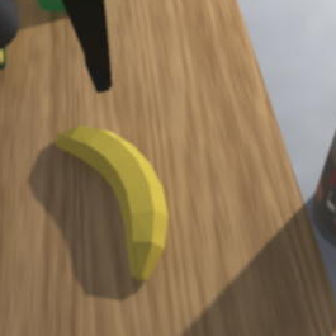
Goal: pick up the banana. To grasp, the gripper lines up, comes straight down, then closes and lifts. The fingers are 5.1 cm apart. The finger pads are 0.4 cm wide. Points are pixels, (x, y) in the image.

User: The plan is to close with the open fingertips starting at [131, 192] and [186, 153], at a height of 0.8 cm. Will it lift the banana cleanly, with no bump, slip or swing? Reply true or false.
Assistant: false
